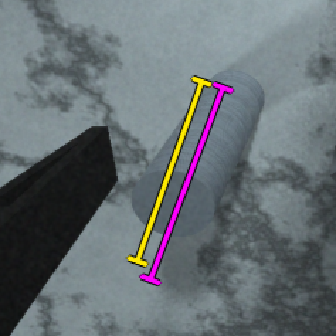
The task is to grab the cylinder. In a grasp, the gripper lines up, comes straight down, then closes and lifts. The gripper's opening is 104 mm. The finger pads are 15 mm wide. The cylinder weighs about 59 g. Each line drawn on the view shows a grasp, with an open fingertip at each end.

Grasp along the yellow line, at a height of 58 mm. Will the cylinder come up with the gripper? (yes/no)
yes
